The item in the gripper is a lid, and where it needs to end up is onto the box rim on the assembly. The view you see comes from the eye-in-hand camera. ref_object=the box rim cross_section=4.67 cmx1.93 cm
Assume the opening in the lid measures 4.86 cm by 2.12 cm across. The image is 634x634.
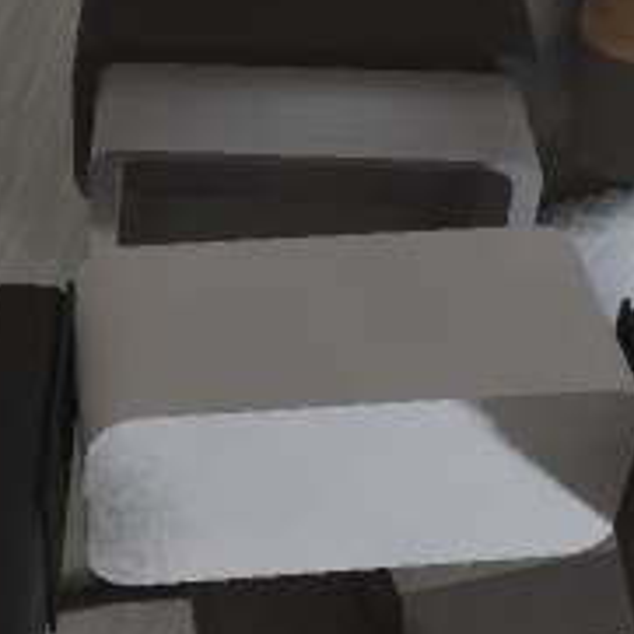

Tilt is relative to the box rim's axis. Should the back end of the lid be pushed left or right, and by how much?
Left, 7°
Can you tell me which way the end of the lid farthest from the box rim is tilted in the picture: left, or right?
Right
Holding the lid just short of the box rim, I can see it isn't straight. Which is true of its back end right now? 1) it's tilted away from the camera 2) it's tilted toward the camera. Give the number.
1
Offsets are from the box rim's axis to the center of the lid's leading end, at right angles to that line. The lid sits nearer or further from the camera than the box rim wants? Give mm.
Further, 3.2 mm.
